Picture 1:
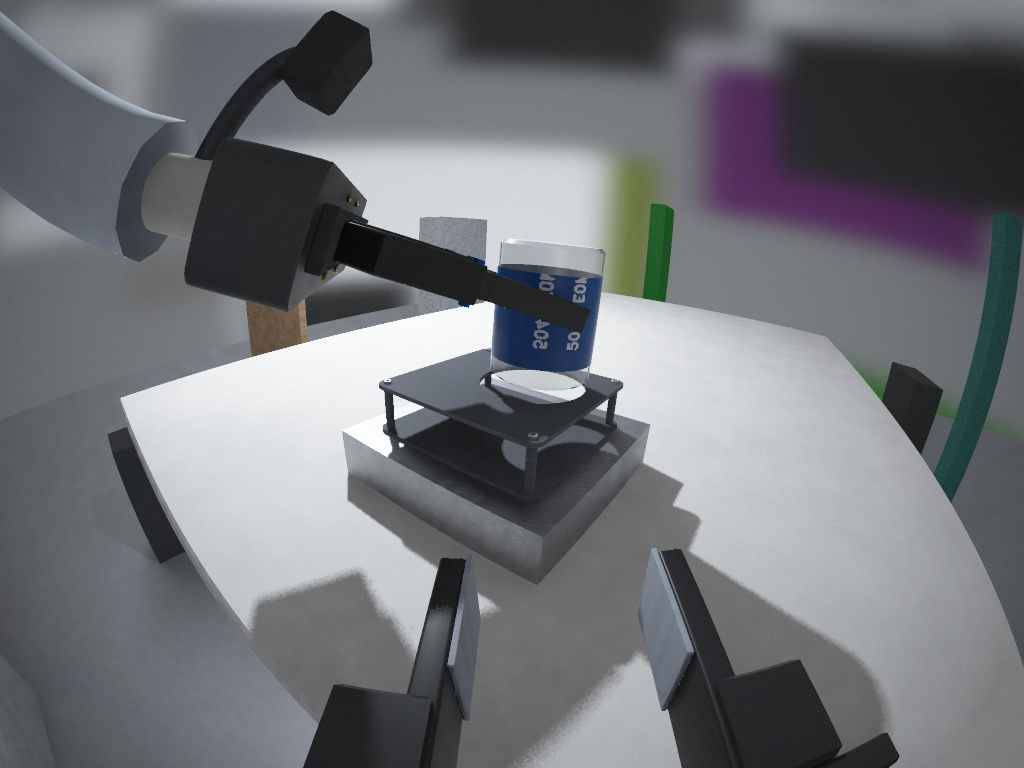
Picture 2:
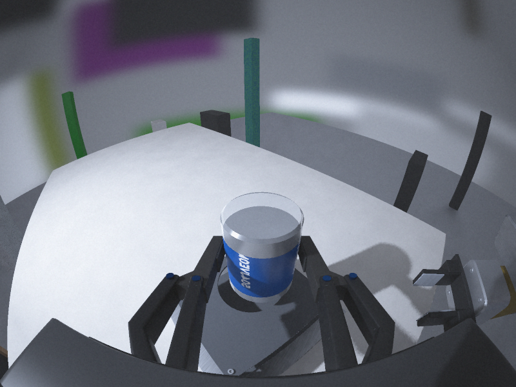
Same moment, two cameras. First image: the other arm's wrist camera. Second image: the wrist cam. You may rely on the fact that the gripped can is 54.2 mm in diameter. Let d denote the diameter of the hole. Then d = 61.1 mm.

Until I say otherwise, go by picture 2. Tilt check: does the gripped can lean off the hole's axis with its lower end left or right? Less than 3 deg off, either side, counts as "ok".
ok
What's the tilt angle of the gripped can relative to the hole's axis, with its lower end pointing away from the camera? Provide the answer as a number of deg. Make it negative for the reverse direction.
-2
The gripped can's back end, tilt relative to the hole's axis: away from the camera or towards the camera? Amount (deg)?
Away, 2 deg
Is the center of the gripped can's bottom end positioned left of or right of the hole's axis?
Right
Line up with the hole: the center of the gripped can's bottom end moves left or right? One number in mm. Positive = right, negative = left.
-8.8
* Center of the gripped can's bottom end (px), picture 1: [539, 373]
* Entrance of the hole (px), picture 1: [533, 382]
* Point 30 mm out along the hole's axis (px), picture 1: [536, 331]
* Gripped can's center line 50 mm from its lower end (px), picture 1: [549, 282]
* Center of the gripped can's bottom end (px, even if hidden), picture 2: [260, 277]
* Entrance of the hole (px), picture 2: [251, 282]
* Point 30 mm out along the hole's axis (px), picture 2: [249, 262]
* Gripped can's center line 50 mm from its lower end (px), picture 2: [261, 235]
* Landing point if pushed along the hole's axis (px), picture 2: [260, 282]
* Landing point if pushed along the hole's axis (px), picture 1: [538, 388]
